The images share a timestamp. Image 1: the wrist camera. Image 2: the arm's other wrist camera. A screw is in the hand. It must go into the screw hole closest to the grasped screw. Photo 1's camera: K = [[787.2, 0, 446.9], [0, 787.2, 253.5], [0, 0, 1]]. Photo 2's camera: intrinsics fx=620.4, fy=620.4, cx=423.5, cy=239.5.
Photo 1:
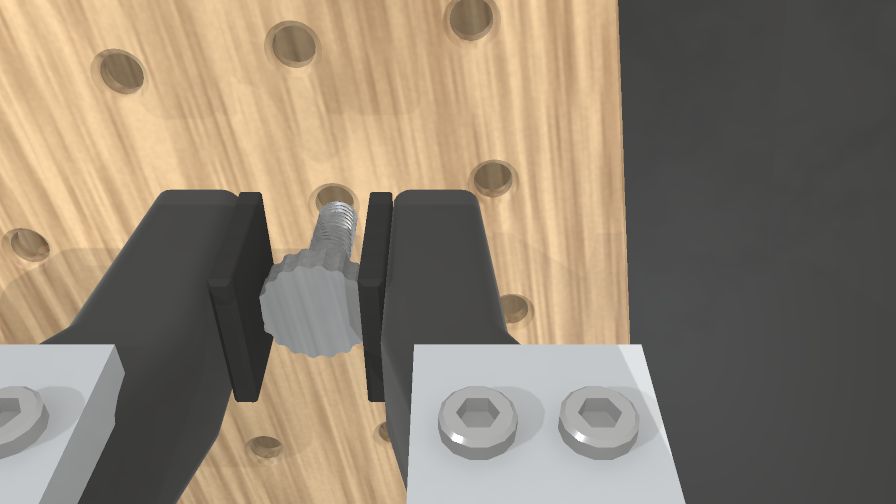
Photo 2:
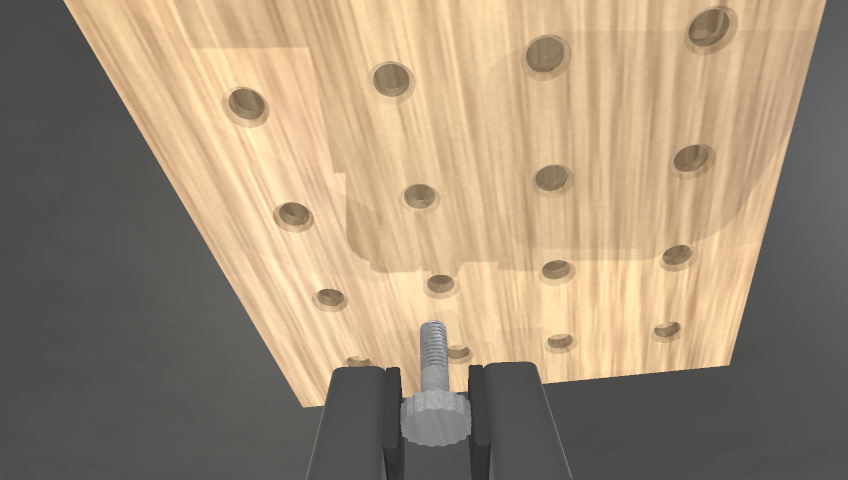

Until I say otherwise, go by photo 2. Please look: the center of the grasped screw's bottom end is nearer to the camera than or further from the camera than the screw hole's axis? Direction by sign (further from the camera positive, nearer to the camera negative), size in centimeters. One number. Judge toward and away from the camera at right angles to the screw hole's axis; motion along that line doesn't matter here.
0.3
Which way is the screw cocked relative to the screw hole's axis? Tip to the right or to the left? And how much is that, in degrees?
left, 0.9°
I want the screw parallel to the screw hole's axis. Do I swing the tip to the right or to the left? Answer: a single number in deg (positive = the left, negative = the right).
-0.9
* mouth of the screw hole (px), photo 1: (334, 206)
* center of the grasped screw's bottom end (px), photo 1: (338, 217)
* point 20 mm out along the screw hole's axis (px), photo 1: (315, 290)
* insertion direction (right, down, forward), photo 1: [-0.02, -0.53, 0.84]
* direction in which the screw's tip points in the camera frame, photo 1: [0.00, -0.53, 0.85]
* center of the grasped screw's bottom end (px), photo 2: (433, 328)
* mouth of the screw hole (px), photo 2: (440, 287)
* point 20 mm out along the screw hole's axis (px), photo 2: (442, 376)
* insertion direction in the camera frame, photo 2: [0.00, -0.69, 0.72]
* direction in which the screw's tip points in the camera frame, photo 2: [-0.01, -0.69, 0.72]
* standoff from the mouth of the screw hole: 0.8 cm
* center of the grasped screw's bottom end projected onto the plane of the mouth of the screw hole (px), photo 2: (432, 296)
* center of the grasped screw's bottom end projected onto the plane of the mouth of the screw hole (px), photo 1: (344, 188)
